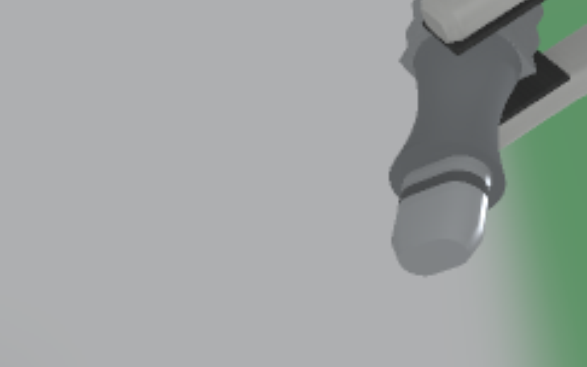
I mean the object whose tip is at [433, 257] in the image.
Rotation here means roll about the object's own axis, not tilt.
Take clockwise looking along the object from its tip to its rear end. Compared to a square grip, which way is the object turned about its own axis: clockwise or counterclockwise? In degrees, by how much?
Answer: 20° counterclockwise
